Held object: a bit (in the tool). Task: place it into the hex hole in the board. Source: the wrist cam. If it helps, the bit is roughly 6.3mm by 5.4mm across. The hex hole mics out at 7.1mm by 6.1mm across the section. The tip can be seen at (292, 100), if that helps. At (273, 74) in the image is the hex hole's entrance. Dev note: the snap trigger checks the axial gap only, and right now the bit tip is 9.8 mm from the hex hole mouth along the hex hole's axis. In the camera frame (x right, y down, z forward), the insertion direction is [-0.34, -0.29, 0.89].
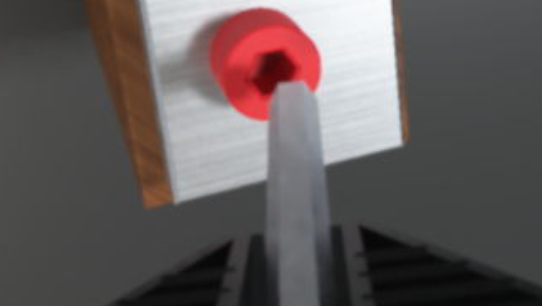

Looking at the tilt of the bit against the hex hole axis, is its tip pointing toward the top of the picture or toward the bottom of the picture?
up
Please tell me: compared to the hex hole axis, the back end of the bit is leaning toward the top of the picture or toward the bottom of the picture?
down
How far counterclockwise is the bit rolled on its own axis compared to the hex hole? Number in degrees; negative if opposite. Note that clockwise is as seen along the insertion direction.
0
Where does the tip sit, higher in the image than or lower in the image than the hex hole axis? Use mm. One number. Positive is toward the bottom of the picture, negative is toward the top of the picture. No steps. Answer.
0
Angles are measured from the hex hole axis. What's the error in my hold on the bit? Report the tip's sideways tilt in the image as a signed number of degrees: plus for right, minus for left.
16°
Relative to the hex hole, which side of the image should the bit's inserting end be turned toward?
Left
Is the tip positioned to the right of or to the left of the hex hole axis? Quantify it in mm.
0 mm
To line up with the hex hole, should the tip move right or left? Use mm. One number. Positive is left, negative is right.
0
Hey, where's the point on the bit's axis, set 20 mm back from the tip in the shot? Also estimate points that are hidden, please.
(296, 178)
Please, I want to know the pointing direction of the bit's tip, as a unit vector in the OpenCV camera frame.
[-0.08, -0.33, 0.94]
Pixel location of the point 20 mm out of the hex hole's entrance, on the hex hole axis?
(318, 132)
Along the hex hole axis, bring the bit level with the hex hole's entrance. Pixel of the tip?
(272, 74)
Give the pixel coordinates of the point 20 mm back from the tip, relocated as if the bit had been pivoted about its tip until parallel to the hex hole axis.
(345, 168)
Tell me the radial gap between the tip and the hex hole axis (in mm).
0
